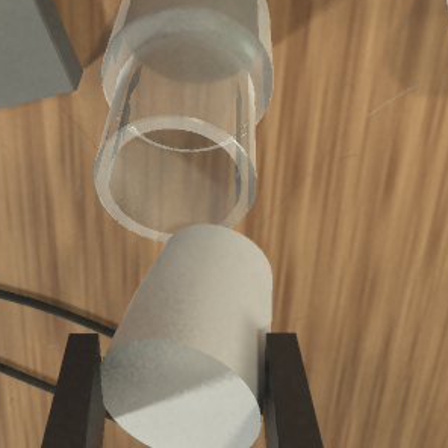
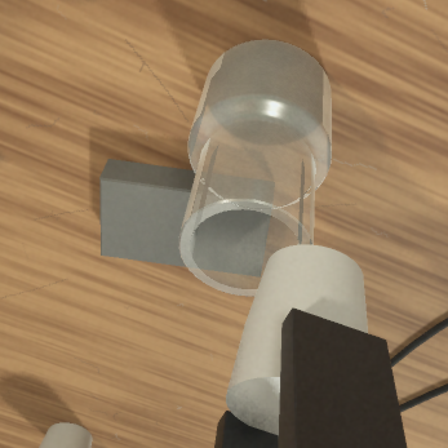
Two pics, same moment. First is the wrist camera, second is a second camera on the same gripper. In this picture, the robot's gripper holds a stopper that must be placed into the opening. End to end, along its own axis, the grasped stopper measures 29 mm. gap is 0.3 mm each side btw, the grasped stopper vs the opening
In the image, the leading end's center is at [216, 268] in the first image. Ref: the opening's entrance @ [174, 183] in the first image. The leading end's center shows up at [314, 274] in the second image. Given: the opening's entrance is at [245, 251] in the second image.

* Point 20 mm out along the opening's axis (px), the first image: [164, 263]
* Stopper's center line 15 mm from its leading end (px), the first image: [197, 332]
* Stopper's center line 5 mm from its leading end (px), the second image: [311, 294]
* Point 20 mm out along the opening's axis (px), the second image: [234, 326]
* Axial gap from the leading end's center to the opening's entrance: 7 mm
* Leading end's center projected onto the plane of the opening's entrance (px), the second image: [315, 248]
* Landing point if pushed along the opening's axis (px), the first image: [217, 239]

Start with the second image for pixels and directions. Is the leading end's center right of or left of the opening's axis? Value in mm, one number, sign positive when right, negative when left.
16

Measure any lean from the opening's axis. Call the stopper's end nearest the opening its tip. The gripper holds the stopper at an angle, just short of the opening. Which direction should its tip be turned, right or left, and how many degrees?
Left, 5 degrees

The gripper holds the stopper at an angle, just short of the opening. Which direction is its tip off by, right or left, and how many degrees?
Right, 5 degrees

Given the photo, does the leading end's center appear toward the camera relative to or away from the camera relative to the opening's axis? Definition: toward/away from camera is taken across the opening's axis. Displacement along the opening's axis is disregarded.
Toward

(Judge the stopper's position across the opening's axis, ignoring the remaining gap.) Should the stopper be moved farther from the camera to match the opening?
Yes

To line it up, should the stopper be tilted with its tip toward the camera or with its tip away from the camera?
Tilt it 10° with its tip away from the camera.

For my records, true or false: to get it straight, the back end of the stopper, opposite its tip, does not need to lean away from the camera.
True

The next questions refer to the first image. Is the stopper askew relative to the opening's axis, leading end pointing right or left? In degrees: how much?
Right, 11°
